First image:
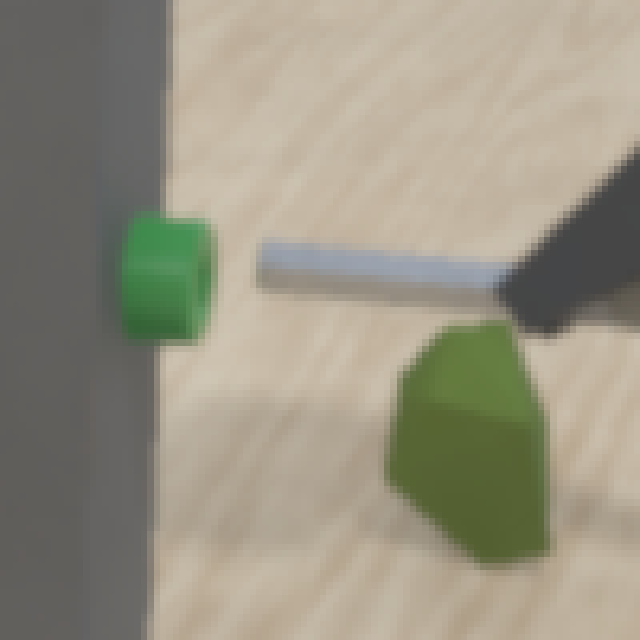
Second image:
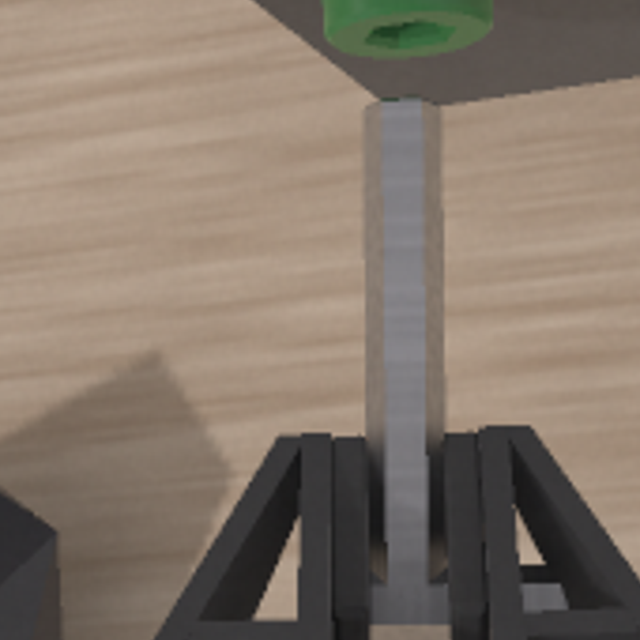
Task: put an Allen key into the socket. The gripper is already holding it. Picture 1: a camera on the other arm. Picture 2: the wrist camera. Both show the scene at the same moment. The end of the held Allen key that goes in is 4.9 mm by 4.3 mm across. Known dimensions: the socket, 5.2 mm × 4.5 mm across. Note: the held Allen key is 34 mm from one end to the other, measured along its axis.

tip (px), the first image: [262, 266]
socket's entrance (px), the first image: [205, 283]
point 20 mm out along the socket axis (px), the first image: [443, 304]
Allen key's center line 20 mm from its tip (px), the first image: [501, 289]
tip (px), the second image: [402, 104]
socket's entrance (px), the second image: [409, 35]
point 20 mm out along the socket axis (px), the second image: [428, 350]
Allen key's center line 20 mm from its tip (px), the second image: [405, 425]
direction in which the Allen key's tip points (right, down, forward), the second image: [-0.01, -1.00, 0.02]
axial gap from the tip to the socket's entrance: 5 mm
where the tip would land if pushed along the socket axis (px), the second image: [397, 27]
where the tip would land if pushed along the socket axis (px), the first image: [205, 261]
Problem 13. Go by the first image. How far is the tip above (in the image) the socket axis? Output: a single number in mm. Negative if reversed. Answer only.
2
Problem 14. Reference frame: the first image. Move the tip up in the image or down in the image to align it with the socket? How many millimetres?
2 mm down
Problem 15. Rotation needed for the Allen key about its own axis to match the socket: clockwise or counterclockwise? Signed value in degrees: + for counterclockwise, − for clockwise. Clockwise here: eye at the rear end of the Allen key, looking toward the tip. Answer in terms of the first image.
16
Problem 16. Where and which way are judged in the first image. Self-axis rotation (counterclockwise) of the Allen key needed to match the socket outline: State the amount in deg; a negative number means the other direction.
16
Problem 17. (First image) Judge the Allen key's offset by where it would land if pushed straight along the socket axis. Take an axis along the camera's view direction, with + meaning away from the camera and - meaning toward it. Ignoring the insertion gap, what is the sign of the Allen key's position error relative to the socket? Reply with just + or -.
-
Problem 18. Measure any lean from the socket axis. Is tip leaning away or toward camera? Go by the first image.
away
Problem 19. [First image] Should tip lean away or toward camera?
toward
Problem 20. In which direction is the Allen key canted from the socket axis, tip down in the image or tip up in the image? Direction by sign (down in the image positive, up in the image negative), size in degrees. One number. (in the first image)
-1
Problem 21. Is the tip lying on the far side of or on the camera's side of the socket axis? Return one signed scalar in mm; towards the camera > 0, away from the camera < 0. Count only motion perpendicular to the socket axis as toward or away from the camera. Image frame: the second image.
2
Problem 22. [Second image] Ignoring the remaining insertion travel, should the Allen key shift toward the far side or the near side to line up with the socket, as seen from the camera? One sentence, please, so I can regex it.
It should shift toward the far side.
